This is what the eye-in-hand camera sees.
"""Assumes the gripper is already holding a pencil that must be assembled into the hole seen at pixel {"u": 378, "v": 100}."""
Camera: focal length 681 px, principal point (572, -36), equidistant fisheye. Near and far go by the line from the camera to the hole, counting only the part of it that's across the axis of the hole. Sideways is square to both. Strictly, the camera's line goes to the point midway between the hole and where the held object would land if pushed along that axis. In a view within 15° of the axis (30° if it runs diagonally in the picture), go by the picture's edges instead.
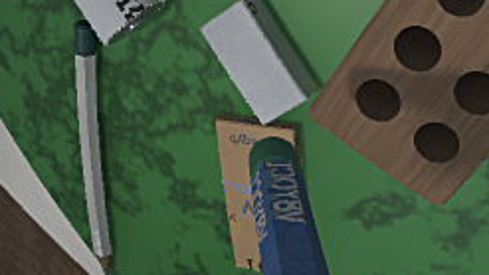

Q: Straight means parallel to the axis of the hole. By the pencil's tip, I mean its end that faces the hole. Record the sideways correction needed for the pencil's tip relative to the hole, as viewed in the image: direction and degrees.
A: Right, 21°
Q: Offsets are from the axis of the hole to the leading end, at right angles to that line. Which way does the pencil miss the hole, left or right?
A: left
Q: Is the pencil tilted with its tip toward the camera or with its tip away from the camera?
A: It's tilted 18° with its tip away from the camera.
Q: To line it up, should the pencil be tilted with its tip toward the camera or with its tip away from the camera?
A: Tilt it 18° with its tip toward the camera.
